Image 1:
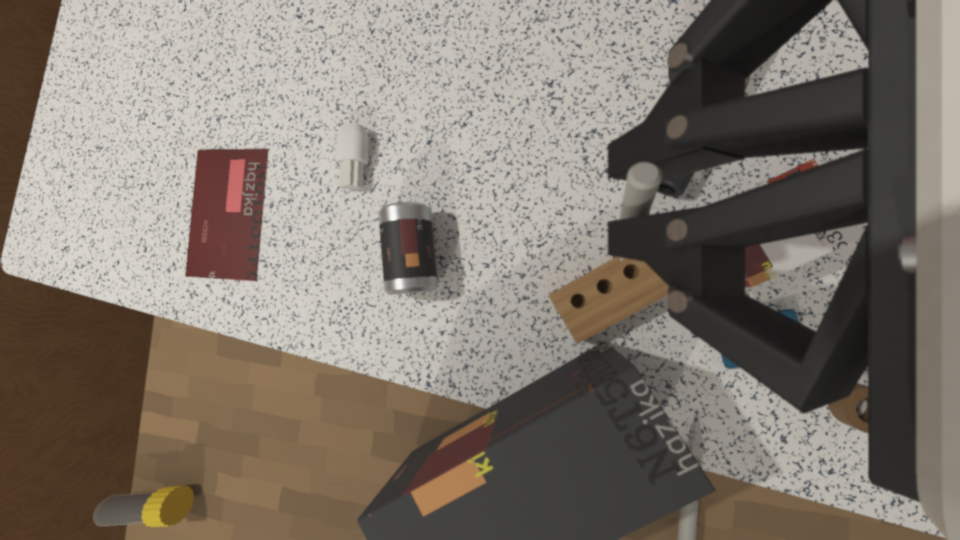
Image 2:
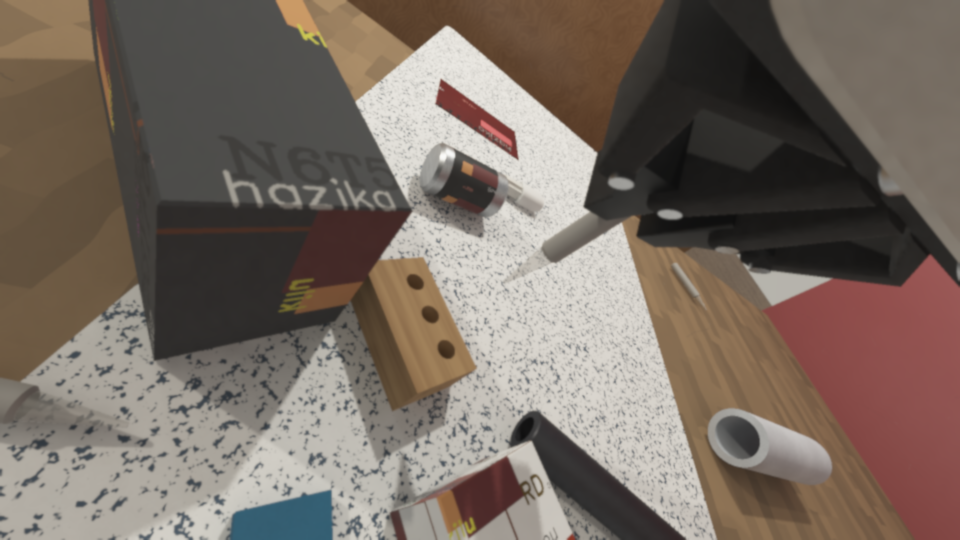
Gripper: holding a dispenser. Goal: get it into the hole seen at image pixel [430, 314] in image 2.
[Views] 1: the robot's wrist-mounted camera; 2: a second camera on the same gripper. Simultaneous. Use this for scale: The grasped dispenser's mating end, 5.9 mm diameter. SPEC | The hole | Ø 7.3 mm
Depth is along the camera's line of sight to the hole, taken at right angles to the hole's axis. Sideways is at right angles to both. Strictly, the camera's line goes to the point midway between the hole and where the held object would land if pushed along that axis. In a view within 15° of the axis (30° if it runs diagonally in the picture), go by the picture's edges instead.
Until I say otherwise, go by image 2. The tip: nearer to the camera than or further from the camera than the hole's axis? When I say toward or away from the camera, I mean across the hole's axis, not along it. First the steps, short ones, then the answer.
Tip at [503, 282], hole at [430, 314]
Gap along the axis ≈ 30.7 mm
Pushed straight in, it lands at [453, 325]
Its miss has a component of 10.0 px further from the camera
Scale that way ≈ 2.01 px/mm
Offset = 10.0 / 2.01 = 5.0 mm
Final answer: Further
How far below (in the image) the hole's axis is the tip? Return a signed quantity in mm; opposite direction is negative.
8.8
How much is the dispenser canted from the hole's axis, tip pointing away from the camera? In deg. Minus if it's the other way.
-15
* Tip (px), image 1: [621, 260]
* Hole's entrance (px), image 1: [604, 286]
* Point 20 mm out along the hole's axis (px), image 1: [612, 286]
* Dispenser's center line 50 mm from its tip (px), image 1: [639, 195]
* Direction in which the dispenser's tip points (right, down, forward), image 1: [0.28, 0.31, 0.91]
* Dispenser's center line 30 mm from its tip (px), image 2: [585, 230]
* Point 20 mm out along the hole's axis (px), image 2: [459, 285]
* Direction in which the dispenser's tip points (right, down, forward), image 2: [-0.76, 0.52, 0.39]
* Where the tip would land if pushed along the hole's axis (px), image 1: [607, 265]
